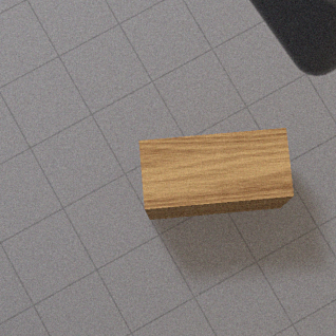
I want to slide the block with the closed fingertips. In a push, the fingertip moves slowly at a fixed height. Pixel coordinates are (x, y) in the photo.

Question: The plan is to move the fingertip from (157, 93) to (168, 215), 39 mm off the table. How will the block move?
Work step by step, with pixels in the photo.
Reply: In the photo, it goes mostly down.
The center of mass is at (214, 176). Projected to the push's height, it's at (215, 171).
The push's line passes left of the center of mass.
Pushing down, left of the center of mass, turns it counterclockwise.
Answer: It slides, and turns counterclockwise by about 55° (seen from above).
